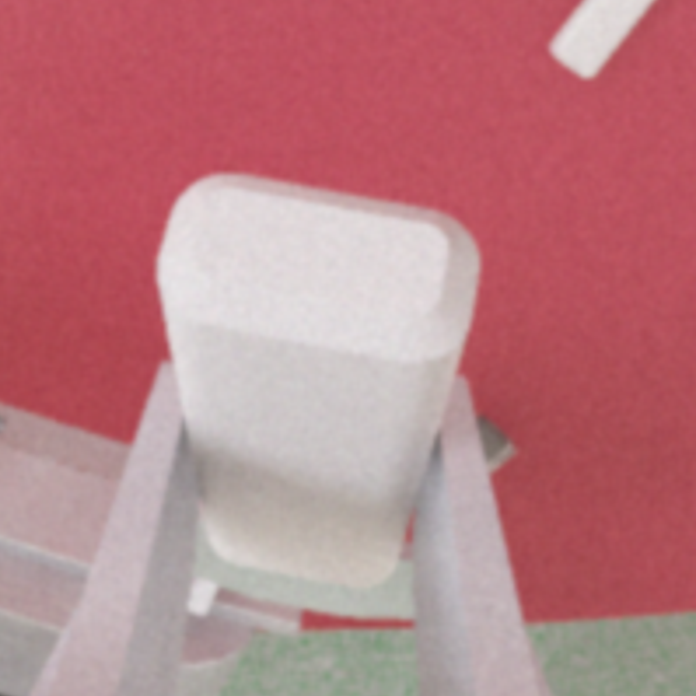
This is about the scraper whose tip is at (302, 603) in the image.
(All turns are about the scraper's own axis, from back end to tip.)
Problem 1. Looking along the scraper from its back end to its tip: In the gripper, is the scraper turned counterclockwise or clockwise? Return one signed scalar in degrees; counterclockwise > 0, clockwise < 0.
-8

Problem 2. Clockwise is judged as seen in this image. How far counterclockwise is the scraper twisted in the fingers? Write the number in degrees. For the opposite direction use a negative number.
-8
